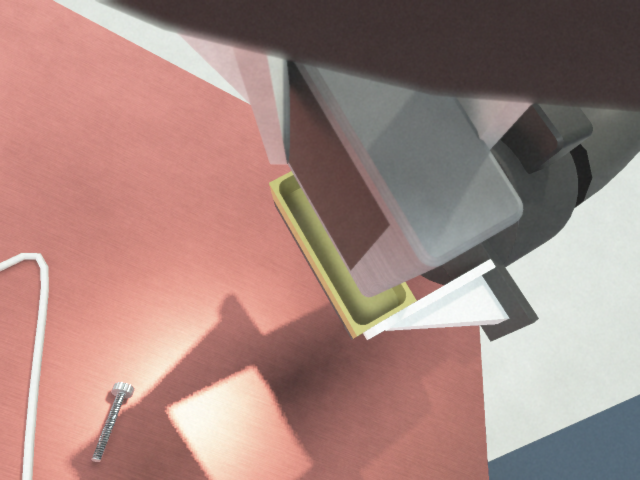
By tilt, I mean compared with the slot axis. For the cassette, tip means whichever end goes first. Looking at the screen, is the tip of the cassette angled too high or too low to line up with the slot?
Too high
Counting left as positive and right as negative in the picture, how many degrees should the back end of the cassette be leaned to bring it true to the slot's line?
2°
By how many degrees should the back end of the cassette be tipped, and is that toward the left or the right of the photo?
2°, toward the left.
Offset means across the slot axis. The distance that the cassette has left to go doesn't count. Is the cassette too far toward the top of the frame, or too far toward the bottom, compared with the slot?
Too far toward the top
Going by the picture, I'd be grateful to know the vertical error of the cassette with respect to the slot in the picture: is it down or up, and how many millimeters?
Up, 4.1 mm
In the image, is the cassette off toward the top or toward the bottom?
Top
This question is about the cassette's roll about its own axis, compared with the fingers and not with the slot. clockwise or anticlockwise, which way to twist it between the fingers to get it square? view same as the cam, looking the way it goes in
clockwise
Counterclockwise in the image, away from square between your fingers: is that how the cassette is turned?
Yes
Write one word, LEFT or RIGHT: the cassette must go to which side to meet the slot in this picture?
RIGHT
